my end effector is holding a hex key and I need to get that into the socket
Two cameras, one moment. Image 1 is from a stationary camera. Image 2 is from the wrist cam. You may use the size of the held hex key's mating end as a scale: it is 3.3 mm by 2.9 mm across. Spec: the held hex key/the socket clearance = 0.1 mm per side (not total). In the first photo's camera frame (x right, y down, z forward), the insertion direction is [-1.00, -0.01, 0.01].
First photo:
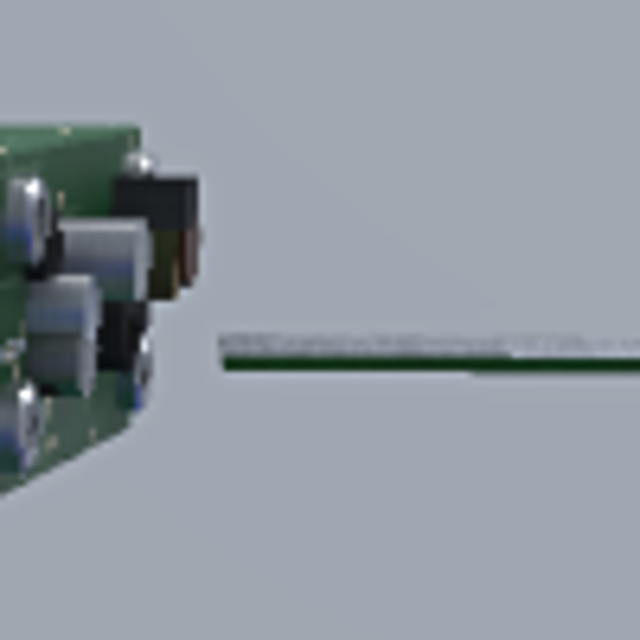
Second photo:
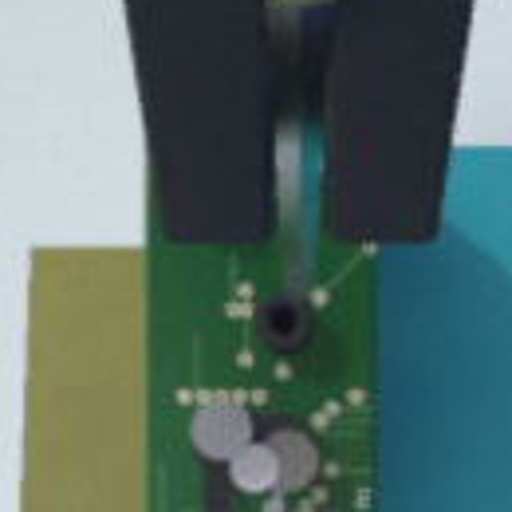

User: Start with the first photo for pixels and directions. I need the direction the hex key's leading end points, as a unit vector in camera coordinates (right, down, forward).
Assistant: [-1.00, -0.01, 0.01]
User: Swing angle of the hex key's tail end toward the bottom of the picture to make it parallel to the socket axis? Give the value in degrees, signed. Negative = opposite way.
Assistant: 0
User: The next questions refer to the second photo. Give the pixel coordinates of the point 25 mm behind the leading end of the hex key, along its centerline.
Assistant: (298, 239)
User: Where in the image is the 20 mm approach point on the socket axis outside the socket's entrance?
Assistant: (280, 291)
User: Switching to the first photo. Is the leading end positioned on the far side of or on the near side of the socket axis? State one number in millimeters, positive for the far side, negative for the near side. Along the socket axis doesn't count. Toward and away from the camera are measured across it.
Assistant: 2.6
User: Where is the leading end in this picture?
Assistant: (223, 351)
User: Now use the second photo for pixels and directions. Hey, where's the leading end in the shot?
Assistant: (298, 287)
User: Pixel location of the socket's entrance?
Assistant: (283, 320)
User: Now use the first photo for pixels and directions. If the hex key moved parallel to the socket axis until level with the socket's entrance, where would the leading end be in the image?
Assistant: (139, 351)
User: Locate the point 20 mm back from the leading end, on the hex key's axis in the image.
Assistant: (460, 354)
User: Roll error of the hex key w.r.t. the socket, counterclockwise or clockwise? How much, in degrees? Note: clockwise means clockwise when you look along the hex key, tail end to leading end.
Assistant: Unclear from this view: somewhere between 6° clockwise and 25° counterclockwise. I'd look again from closer, or from another side.
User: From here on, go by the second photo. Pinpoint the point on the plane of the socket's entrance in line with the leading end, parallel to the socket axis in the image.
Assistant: (298, 298)
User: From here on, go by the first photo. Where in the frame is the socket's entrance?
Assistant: (134, 332)
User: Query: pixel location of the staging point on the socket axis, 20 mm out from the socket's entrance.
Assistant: (373, 334)
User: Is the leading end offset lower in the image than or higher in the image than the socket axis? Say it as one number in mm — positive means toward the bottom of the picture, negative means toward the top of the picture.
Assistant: 1.5
